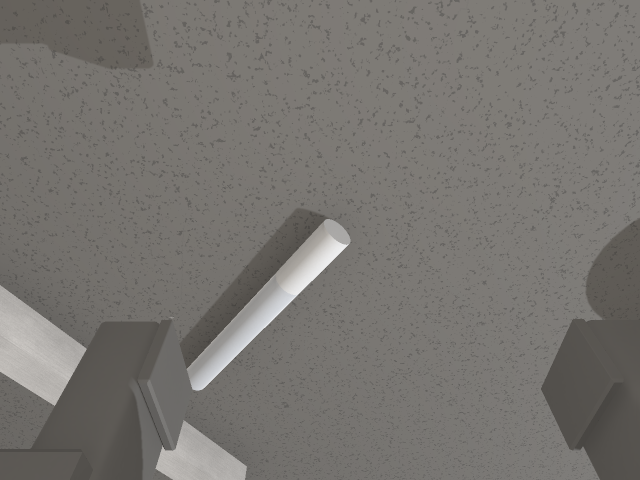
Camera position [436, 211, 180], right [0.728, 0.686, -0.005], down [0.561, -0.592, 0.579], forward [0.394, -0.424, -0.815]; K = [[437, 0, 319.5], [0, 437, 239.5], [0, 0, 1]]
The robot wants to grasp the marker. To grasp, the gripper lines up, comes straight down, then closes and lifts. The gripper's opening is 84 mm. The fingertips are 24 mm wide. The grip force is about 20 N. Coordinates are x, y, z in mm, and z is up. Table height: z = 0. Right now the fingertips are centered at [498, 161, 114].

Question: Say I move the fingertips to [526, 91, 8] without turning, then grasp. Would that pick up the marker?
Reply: Yes
